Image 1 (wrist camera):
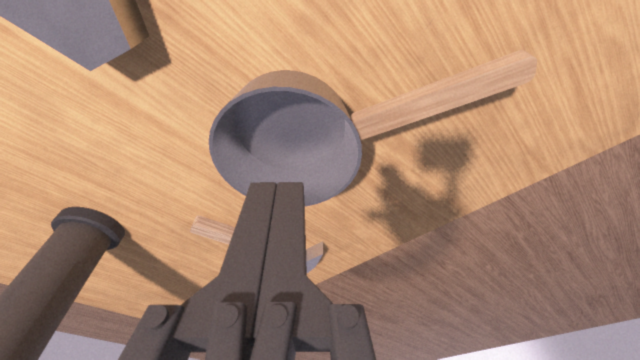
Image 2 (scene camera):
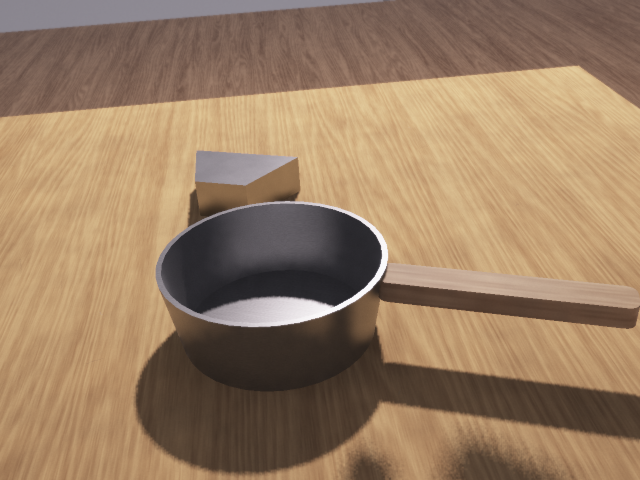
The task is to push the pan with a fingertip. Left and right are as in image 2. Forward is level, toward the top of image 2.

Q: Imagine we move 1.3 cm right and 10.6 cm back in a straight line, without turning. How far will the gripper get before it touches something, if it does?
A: All the way
